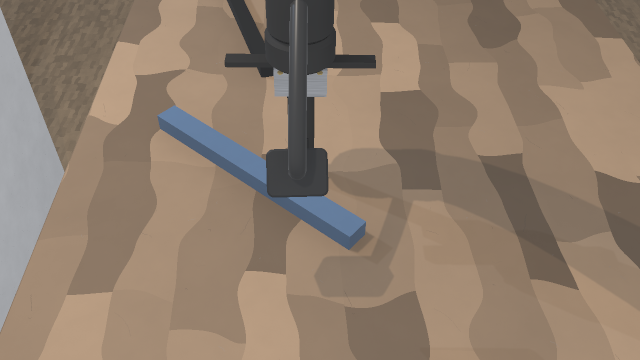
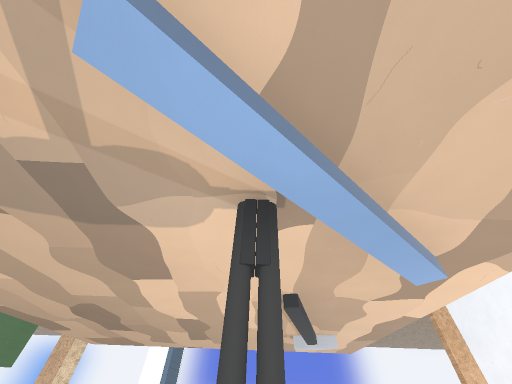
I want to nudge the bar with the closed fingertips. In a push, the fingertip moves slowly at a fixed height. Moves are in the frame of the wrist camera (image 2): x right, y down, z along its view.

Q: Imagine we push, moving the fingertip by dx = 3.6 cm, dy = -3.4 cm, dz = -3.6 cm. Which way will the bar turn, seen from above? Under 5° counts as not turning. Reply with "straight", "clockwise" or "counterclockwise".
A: clockwise

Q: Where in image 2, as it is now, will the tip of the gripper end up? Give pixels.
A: [331, 144]
